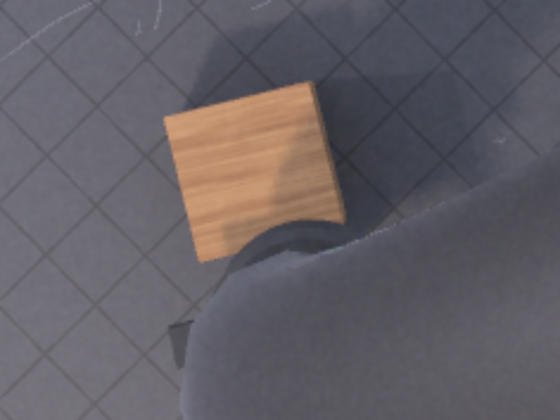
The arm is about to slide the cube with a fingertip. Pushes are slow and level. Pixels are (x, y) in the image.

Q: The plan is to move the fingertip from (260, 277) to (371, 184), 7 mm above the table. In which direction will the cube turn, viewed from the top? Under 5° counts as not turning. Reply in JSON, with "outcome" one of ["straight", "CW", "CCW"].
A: {"outcome": "CCW"}
